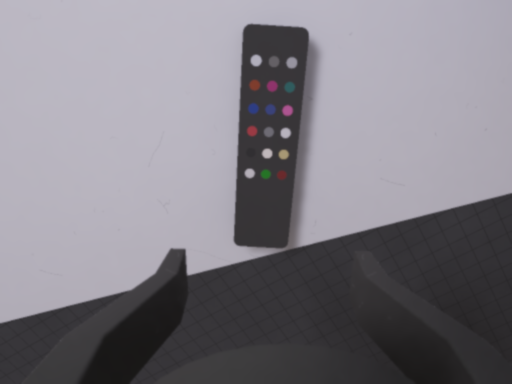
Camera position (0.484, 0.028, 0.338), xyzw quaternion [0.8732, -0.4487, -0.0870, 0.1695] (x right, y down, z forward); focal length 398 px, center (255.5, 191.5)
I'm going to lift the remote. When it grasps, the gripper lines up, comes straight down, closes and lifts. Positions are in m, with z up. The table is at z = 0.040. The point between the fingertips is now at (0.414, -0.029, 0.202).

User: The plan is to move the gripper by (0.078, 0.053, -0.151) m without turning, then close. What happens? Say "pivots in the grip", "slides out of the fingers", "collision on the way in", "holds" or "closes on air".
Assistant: holds

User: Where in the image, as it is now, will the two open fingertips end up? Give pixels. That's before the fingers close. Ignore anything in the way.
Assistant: (217, 24) and (316, 25)

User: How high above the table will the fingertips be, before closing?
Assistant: 0.011 m

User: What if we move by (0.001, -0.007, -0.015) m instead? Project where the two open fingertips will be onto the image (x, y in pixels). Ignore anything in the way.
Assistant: (207, 259) and (356, 261)

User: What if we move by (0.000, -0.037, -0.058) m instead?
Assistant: (260, 246) and (378, 248)

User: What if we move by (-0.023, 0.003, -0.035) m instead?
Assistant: (168, 262) and (301, 264)

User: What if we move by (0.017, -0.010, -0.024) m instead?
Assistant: (234, 226) and (380, 229)

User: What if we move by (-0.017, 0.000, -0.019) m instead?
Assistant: (174, 275) and (318, 277)

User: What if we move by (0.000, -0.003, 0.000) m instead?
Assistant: (193, 276) and (357, 278)

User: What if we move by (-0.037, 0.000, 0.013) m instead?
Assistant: (132, 356) and (297, 358)

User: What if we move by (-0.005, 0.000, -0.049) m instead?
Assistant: (197, 226) and (324, 227)
